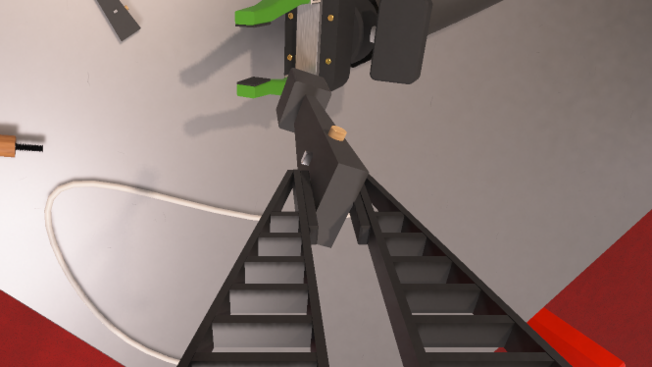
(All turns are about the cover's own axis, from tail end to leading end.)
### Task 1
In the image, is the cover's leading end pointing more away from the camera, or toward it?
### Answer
Away
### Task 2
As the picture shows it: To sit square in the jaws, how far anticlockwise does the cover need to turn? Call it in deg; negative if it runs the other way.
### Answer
18
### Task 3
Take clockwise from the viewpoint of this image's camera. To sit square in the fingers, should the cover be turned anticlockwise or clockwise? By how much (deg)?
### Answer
18° anticlockwise
